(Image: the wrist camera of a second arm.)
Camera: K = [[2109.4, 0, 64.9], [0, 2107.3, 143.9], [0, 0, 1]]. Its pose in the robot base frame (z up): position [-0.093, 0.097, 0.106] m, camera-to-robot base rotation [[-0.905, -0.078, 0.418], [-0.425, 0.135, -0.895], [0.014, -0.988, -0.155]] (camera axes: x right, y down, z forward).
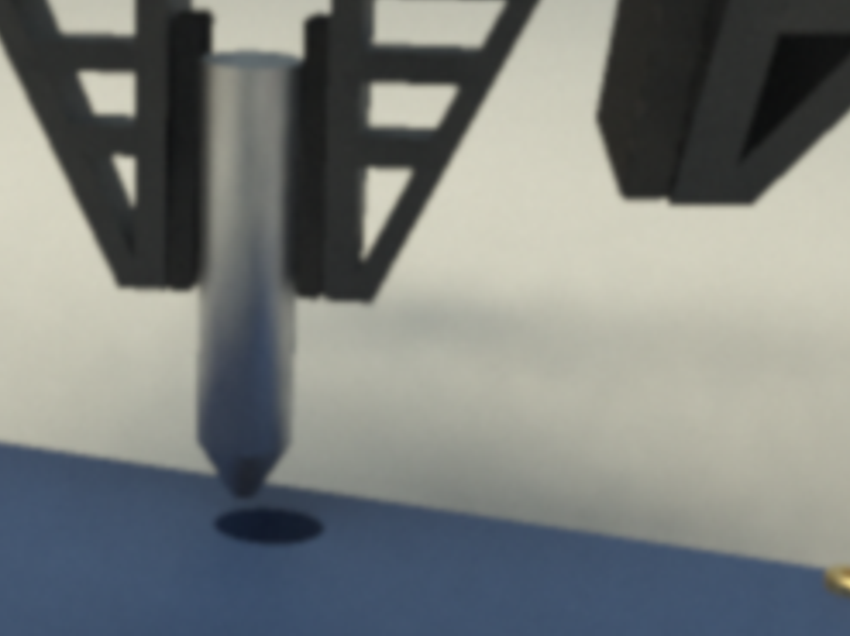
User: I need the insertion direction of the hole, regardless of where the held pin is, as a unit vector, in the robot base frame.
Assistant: [0.00, 0.00, -1.00]

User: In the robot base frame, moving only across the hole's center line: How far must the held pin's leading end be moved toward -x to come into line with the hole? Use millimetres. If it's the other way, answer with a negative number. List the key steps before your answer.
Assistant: Move to the right ≈ 2.3 mm, along [-0.94, -0.33, 0.00]
Move away from the viewer ≈ -3.4 mm, along [0.33, -0.94, 0.00]
x: 2.3 × -0.94 + -3.4 × 0.33 = -3.3 mm
Answer: 3.3

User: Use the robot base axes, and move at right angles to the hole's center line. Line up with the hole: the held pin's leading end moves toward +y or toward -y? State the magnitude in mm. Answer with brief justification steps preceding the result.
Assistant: Move to the right ≈ 2.3 mm, along [-0.94, -0.33, 0.00]
Move away from the viewer ≈ -3.4 mm, along [0.33, -0.94, 0.00]
y: 2.3 × -0.33 + -3.4 × -0.94 = 2.4 mm
Answer: +y, 2.4 mm

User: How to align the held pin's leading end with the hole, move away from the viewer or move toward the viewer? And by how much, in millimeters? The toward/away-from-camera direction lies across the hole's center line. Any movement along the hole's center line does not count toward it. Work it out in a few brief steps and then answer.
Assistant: Bottom at x=242, y=493, hole at x=269, y=525
Gap along the axis ≈ 1.6 mm
Pushed straight in, it lands at x=242, y=511
Its miss has a component of 13.0 px away from the viewer
Scale that way ≈ 3.82 px/mm
Offset = 13.0 / 3.82 = 3.4 mm
Answer: Toward, 3.4 mm

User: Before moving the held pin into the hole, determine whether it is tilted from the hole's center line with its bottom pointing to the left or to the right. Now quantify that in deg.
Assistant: 0°

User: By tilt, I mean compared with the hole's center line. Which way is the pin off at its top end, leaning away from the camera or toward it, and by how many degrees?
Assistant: Toward the camera, 4°

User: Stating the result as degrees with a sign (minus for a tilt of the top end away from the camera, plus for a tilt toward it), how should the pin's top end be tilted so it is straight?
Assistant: -4°

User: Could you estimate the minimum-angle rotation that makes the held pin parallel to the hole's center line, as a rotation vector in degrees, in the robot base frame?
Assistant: [4, 1, 0]
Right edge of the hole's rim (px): x=324, y=528
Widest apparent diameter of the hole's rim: 111 px
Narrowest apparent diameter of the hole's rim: 36 px
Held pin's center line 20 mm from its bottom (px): x=247, y=271
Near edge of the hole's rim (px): x=268, y=544
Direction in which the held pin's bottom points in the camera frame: [0.00, 0.98, 0.22]
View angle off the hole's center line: 71°
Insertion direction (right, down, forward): [-0.01, 0.99, 0.16]
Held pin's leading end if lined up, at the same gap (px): x=269, y=507
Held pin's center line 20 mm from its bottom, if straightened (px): x=249, y=267
